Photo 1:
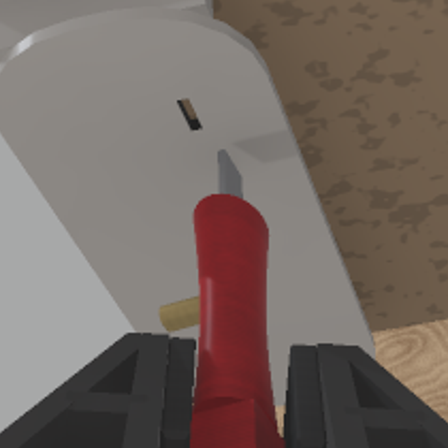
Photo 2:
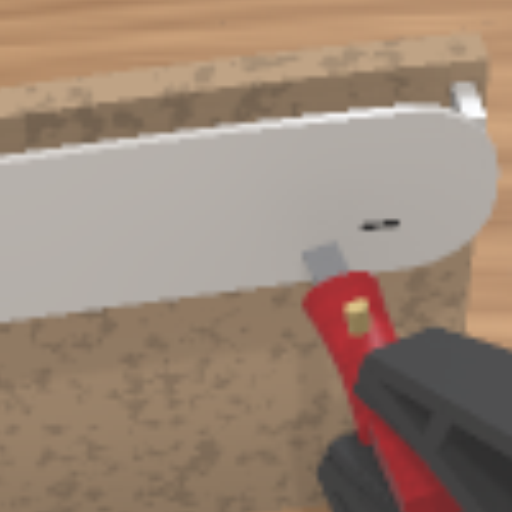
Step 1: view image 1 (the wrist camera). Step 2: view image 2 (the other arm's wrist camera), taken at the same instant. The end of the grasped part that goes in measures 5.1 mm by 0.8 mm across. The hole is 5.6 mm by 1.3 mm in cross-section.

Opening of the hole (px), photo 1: (189, 114)
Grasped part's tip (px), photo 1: (230, 163)
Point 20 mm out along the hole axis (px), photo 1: (196, 280)
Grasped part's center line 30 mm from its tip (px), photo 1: (235, 400)
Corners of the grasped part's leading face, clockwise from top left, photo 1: (218, 149), (224, 147), (242, 176), (235, 178)
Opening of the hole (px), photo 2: (379, 225)
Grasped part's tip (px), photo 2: (319, 248)
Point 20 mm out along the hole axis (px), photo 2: (408, 329)
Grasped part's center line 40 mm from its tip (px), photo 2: (418, 465)
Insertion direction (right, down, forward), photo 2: [-0.14, -0.79, 0.60]
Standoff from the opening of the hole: 1 mm
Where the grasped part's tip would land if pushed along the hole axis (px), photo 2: (317, 243)
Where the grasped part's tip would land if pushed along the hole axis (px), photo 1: (229, 156)

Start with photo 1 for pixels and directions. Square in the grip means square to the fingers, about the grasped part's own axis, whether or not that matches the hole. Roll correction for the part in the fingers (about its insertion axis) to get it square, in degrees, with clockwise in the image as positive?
26°

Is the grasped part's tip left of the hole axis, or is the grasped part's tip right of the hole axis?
Right

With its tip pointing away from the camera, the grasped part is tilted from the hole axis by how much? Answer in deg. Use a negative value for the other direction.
8

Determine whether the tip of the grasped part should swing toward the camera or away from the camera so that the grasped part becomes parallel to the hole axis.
Toward

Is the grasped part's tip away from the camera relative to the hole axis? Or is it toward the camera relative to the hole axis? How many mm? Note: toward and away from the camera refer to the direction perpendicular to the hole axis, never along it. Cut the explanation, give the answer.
Away, 8 mm

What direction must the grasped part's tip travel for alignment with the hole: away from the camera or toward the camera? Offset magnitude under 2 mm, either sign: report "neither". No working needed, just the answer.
Toward

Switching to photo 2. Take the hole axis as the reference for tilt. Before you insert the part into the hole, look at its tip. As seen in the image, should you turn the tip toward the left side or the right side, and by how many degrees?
The right side, 8 degrees

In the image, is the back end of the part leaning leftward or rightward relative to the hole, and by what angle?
Rightward, 8°

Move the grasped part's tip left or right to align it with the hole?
Right

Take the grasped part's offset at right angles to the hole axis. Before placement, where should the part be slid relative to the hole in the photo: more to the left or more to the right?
It should be slid more to the right.
